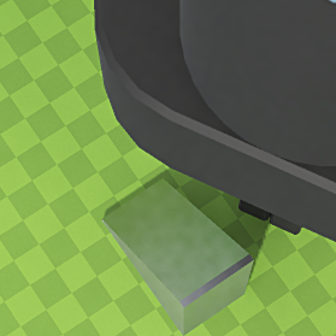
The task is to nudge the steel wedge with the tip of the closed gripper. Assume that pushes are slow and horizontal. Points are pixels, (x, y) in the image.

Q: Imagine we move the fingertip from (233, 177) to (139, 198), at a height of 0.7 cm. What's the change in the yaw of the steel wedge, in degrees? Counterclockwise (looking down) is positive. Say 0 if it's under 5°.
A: 36
